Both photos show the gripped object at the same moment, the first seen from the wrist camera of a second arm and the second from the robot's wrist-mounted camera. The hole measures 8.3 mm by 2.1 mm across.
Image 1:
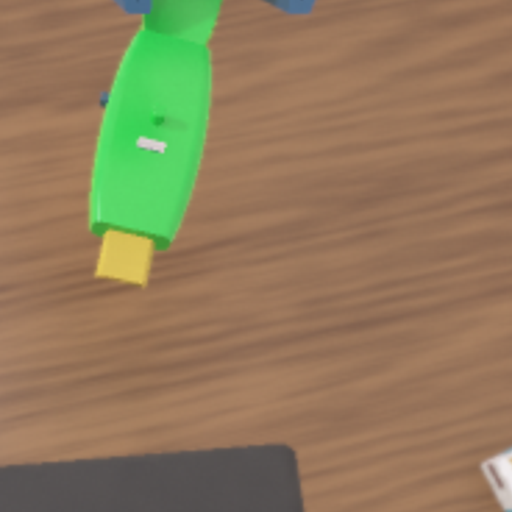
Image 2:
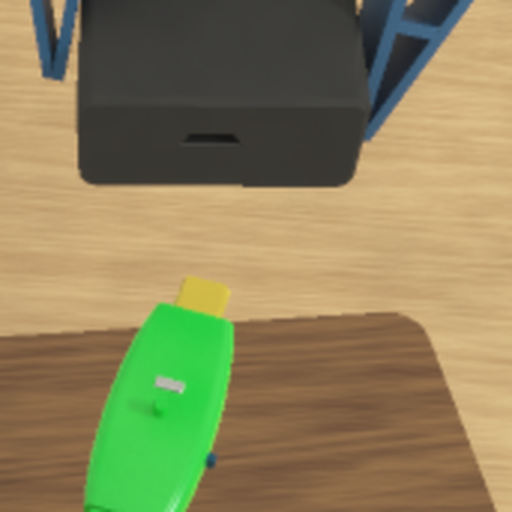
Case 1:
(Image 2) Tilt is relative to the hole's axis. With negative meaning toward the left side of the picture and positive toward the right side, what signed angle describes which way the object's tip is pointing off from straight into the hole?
+17°
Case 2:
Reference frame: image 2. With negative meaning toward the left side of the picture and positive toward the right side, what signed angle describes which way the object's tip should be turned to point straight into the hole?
-17°
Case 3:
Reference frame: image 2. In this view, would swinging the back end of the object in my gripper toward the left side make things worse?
Yes
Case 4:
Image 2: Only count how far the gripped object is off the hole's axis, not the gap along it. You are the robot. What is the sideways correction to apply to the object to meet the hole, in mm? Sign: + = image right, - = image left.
+1 mm
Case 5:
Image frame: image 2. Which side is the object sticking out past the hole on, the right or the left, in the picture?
left
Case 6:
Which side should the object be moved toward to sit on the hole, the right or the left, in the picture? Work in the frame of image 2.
right
